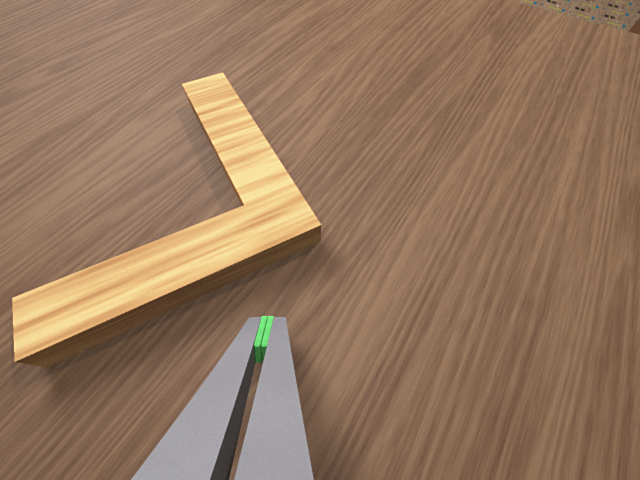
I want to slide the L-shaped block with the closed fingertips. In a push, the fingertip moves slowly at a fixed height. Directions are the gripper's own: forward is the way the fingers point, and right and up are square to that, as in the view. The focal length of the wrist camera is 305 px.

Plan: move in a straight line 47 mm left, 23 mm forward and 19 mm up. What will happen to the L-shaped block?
It slides, and turns clockwise by about 15° (seen from above).

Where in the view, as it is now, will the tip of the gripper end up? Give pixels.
(174, 260)

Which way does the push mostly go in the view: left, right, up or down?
left

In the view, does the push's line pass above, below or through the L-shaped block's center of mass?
Below it

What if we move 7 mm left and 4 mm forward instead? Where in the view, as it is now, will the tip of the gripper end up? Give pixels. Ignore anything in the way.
(254, 318)
